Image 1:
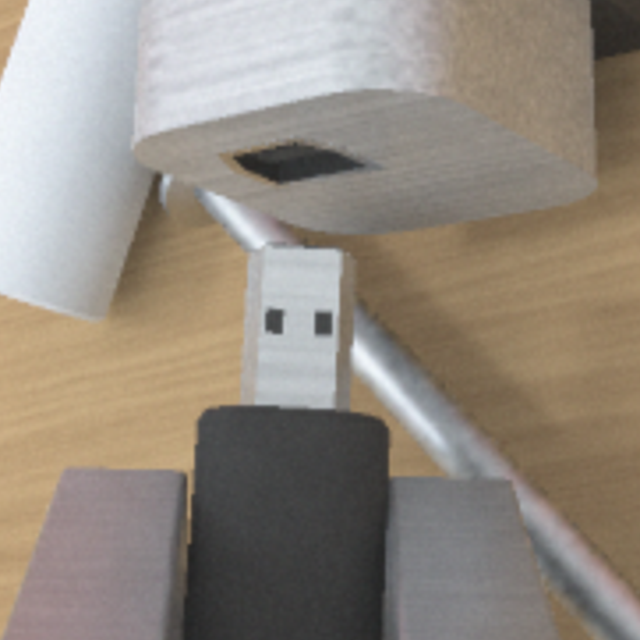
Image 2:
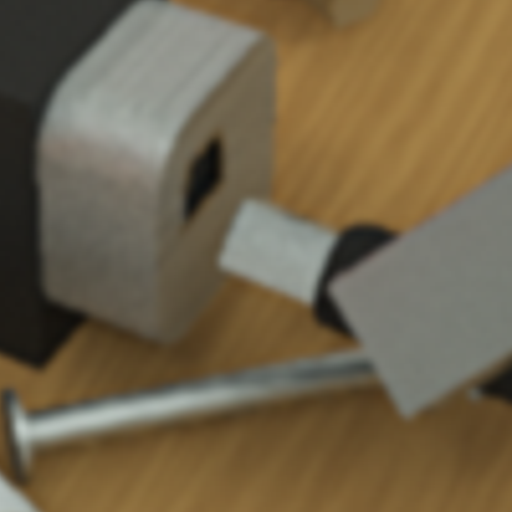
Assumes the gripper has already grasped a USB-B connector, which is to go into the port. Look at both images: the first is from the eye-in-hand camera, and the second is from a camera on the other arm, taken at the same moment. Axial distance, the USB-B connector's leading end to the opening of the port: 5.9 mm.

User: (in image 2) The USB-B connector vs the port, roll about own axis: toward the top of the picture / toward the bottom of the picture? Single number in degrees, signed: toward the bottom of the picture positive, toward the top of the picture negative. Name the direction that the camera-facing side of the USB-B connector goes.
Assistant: -37
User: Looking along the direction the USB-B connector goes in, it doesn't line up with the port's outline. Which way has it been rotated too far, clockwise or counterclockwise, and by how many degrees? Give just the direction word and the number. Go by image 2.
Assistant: clockwise 37
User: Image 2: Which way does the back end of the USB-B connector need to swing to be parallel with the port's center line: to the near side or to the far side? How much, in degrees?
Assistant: 2° to the far side
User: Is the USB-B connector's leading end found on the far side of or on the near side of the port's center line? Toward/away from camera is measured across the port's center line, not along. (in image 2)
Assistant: Far side
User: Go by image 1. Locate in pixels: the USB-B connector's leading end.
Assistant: x=302, y=256
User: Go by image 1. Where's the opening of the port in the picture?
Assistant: x=294, y=162
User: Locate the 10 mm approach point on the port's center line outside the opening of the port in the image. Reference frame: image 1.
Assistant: x=290, y=296
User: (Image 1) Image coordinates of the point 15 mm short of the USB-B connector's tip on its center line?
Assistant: x=291, y=460
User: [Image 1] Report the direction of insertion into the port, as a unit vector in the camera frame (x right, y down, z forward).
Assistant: [0.03, -0.94, 0.33]
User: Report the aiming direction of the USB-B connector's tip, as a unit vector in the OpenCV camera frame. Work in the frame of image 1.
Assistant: [0.06, -0.95, 0.31]
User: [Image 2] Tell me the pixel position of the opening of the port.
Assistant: x=203, y=176
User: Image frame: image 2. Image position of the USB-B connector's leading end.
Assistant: x=242, y=232
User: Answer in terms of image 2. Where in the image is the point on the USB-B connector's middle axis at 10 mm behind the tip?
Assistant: x=325, y=265
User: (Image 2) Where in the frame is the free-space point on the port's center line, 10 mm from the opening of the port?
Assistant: x=286, y=206
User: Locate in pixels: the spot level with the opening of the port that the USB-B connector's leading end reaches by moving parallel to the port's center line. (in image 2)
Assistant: x=194, y=214
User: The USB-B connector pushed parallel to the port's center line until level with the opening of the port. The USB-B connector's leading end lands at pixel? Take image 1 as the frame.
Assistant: x=304, y=180
